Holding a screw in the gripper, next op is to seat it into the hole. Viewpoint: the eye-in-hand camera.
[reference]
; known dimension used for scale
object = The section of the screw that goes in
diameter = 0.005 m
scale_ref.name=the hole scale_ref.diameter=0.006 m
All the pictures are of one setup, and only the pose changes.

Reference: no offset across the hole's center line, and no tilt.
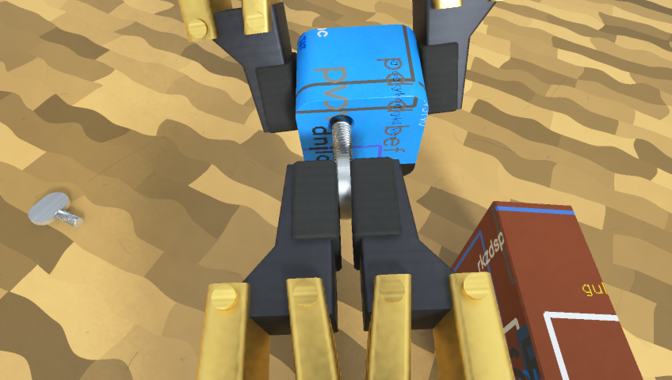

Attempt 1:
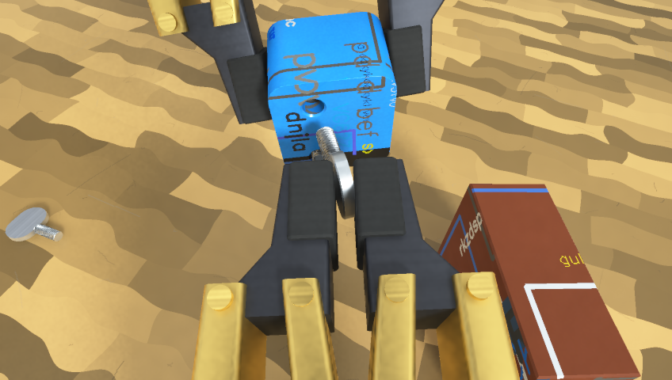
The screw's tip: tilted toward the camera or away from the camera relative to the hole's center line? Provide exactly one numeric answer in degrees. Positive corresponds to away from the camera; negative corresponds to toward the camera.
+5
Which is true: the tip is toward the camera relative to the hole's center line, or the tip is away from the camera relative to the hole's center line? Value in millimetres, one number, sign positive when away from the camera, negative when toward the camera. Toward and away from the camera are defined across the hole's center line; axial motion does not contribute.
+2
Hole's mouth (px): (313, 108)
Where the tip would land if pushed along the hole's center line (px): (322, 113)

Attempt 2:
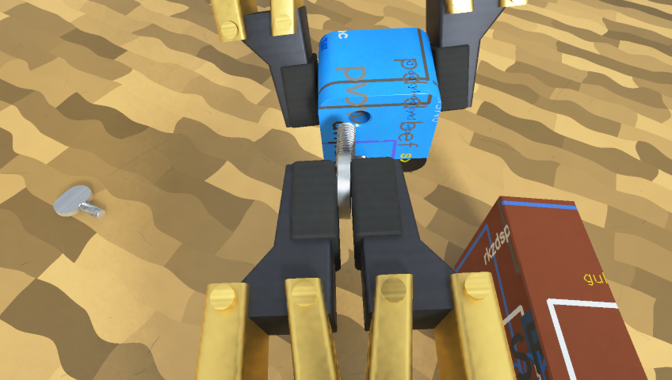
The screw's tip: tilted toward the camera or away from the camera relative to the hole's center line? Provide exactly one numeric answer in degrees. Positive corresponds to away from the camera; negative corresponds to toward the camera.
+2
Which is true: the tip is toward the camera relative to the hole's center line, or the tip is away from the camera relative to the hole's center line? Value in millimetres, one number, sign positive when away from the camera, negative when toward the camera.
-5
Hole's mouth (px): (359, 118)
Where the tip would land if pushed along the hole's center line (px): (345, 106)

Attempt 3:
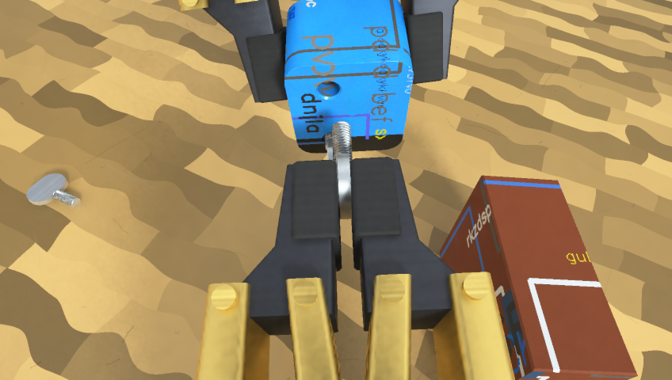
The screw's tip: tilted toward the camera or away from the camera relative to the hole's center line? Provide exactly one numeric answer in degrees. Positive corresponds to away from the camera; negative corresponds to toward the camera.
0
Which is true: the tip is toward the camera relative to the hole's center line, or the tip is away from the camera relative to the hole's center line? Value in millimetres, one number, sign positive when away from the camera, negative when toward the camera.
+2
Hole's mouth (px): (328, 90)
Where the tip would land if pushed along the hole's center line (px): (339, 95)

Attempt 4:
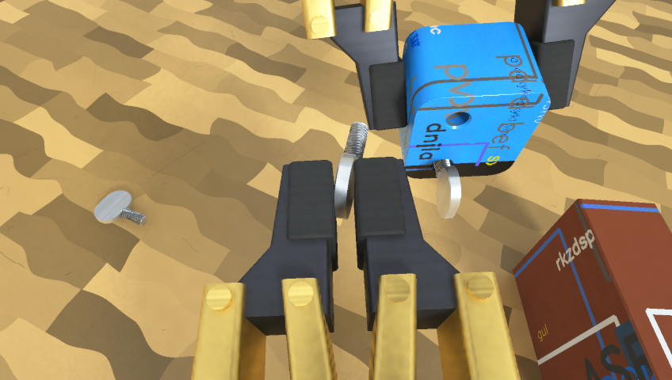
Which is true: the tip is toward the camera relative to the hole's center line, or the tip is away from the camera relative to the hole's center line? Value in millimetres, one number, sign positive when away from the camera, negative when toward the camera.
-6
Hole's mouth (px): (457, 120)
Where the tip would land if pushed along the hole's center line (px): (359, 122)

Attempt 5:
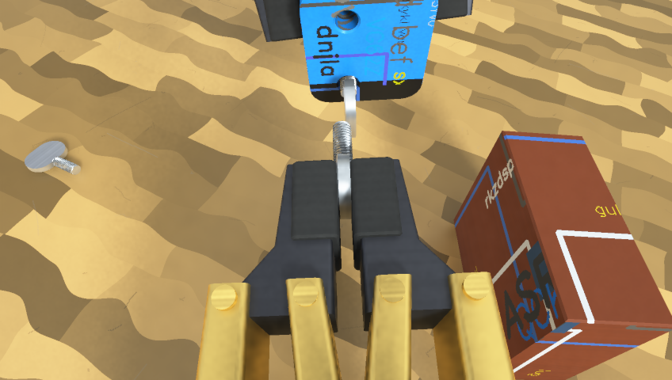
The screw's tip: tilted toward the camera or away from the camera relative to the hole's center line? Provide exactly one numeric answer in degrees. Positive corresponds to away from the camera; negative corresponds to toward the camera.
-1
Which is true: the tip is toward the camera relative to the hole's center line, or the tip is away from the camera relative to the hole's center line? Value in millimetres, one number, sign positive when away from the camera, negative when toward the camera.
+15
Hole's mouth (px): (346, 22)
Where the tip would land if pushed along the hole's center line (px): (339, 68)

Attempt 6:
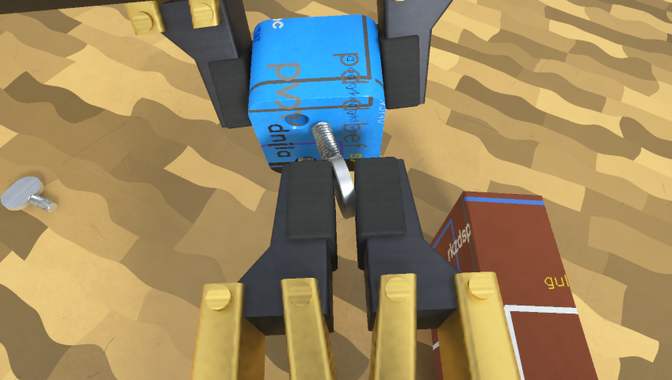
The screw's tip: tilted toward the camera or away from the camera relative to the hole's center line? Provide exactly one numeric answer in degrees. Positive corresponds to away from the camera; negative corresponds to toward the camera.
+2
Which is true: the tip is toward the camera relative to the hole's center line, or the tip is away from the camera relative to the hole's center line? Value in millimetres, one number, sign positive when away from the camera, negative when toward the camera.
+1
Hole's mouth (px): (296, 121)
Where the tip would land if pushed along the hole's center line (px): (320, 124)
